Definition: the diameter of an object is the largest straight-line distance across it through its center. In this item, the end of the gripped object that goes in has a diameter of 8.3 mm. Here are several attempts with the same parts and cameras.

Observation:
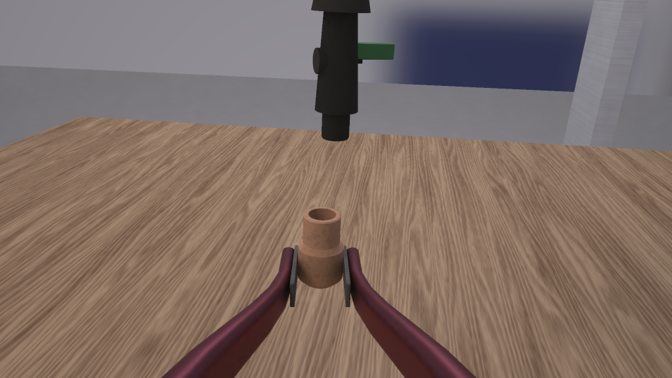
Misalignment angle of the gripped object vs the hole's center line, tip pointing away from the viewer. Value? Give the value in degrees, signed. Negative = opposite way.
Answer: 0
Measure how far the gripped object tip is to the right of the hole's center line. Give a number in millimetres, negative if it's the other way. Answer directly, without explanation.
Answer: 3
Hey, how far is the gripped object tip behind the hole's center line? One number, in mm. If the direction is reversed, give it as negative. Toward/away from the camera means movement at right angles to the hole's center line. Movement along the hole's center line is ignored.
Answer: 3
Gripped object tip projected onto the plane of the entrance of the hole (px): (331, 210)
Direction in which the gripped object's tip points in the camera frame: [-0.04, 0.92, 0.38]
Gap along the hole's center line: 24 mm

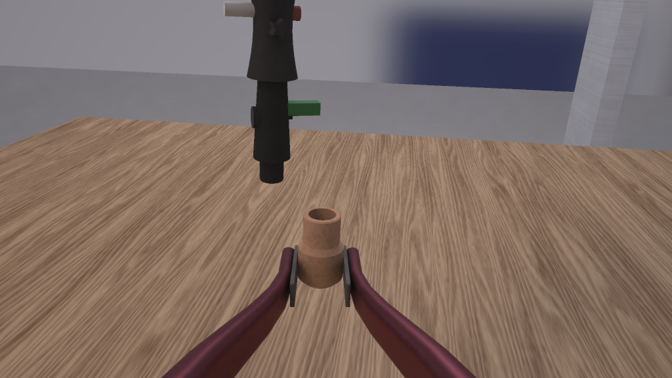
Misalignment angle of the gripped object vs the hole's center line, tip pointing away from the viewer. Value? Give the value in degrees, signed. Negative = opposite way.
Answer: 1
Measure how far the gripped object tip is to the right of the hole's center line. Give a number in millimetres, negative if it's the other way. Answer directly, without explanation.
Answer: -17
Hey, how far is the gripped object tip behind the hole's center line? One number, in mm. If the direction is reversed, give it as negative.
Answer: 22
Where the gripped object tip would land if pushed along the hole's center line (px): (271, 187)
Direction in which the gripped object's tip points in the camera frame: [-0.06, 0.92, 0.39]
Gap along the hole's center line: 3 mm

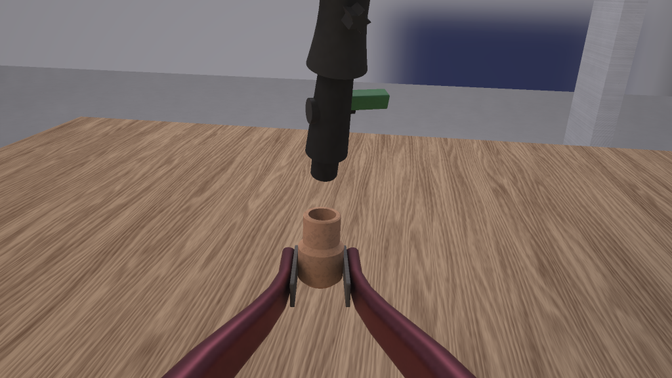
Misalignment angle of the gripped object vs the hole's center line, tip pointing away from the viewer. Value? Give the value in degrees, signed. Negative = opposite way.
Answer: 16
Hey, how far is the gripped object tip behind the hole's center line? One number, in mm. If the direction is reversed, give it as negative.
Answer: 3
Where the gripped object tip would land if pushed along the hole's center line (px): (322, 210)
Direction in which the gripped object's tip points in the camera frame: [-0.11, 0.78, 0.61]
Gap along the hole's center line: 13 mm

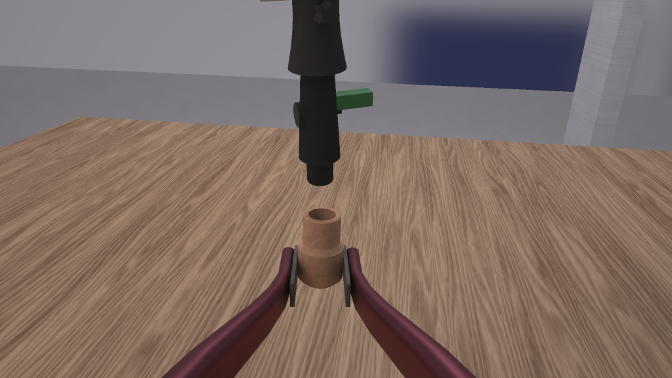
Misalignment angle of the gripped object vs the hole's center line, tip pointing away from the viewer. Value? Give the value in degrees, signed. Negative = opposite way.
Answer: 9
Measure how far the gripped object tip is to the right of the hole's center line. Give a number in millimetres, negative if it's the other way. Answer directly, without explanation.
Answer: -1
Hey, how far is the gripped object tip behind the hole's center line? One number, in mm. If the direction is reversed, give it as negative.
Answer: 4
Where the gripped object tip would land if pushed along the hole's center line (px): (319, 208)
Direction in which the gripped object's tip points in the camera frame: [0.01, 0.86, 0.51]
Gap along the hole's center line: 10 mm

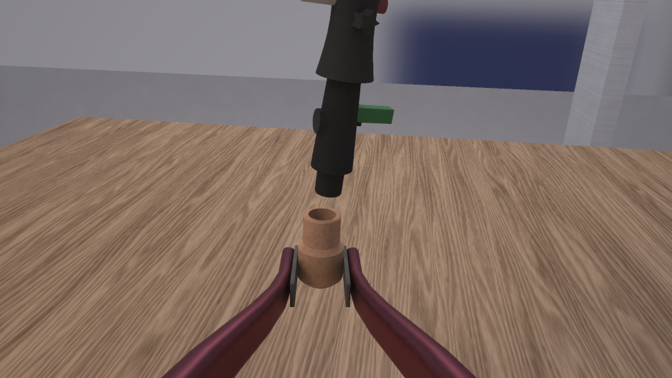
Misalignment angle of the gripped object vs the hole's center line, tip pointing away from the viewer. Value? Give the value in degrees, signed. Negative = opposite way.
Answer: 2
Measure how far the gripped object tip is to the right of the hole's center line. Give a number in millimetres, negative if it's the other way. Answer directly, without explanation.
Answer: 1
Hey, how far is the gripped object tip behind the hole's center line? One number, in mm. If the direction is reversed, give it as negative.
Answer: 0
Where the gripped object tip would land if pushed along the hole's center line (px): (327, 214)
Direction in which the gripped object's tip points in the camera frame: [-0.14, 0.91, 0.40]
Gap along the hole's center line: 8 mm

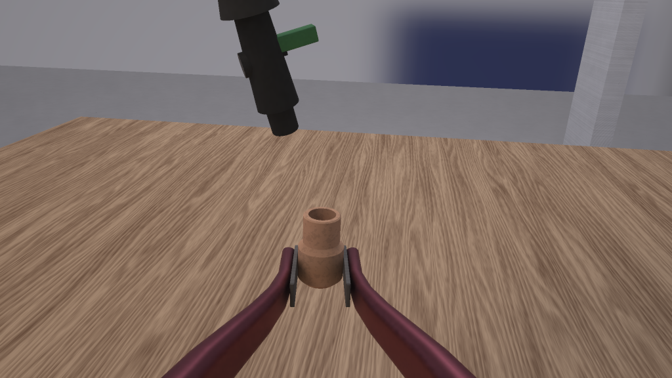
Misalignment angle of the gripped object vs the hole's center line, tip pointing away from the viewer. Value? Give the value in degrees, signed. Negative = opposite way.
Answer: 9
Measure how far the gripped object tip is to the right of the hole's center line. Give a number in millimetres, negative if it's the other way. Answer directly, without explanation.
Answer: -12
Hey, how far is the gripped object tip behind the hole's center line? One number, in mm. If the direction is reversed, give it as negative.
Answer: 6
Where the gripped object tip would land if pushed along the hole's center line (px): (285, 205)
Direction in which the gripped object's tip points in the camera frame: [0.21, 0.83, 0.52]
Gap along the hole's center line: 25 mm

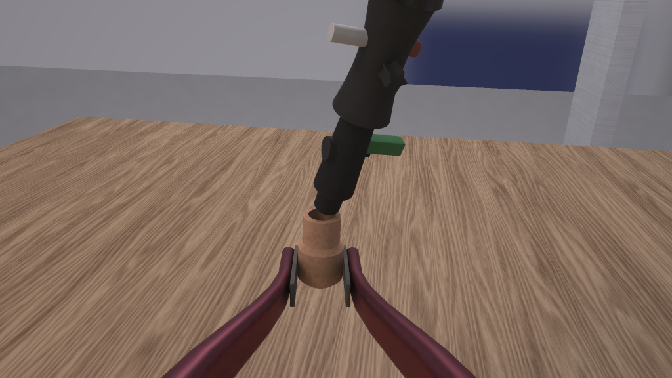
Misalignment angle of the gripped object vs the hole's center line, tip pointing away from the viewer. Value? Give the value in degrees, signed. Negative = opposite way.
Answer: 18
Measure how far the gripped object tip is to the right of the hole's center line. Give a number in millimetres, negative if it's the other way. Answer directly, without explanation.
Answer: 1
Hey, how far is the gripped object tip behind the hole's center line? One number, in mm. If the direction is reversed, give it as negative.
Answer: 1
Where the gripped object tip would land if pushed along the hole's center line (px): (326, 213)
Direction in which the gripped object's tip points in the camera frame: [-0.27, 0.74, 0.62]
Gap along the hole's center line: 2 mm

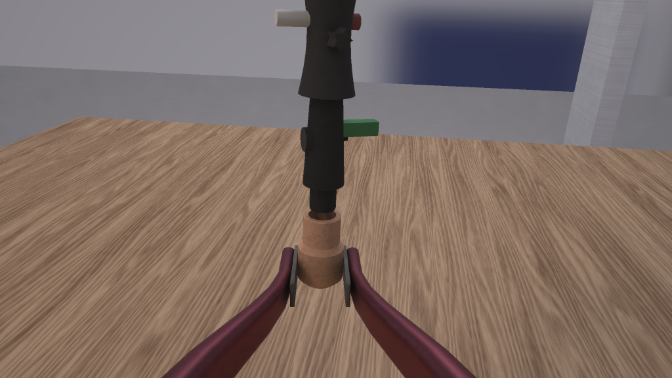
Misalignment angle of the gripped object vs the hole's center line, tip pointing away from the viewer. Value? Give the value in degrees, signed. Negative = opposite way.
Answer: 0
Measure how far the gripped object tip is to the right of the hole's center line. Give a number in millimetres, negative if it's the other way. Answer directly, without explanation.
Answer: 0
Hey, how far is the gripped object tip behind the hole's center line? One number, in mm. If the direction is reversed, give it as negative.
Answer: 0
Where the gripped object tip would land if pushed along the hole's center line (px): (322, 214)
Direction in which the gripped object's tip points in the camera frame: [-0.04, 0.92, 0.38]
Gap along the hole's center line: 2 mm
